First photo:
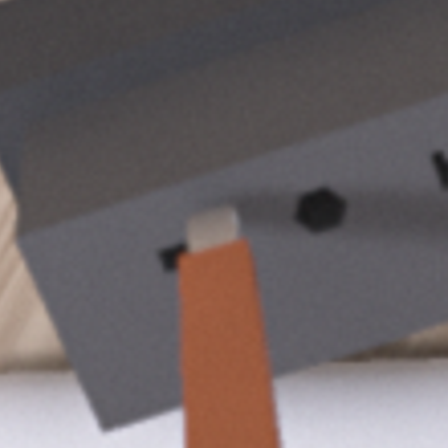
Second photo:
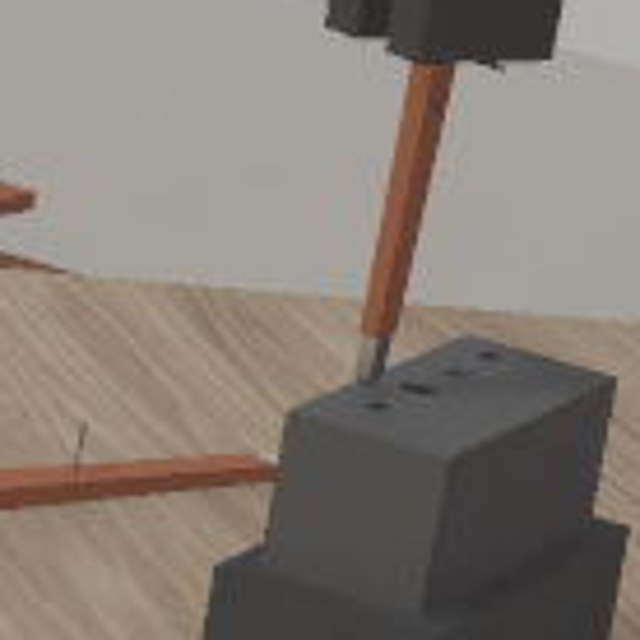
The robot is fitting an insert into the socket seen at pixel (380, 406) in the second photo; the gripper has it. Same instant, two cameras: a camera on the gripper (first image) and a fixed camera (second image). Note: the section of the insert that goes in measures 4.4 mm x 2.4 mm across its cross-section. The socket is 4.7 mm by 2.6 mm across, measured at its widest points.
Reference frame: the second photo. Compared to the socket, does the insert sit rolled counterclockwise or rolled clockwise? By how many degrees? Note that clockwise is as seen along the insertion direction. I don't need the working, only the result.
3° clockwise
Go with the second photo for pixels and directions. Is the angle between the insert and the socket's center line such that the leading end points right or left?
Left
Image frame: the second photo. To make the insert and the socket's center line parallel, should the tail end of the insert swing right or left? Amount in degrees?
2° left
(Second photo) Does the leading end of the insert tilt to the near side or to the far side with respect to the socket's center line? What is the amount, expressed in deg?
1° to the far side
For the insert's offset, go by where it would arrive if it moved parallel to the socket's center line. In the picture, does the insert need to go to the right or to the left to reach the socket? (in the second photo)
It needs to go to the right.
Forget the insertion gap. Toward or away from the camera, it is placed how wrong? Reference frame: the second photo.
Too far away from the camera
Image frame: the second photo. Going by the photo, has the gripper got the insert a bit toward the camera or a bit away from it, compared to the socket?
A bit away from the camera, 5.3 mm.
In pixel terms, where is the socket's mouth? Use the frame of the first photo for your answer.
(185, 255)
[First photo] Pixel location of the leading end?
(212, 213)
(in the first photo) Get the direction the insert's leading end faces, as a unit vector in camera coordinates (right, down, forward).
[-0.05, -0.36, 0.93]
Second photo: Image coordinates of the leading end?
(366, 384)
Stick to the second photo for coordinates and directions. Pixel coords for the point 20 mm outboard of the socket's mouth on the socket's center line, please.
(406, 262)
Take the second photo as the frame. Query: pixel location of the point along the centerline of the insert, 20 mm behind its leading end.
(396, 242)
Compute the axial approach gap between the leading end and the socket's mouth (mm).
1.2
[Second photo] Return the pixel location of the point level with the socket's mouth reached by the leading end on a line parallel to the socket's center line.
(365, 392)
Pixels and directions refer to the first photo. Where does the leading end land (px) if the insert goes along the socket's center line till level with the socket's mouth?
(212, 206)
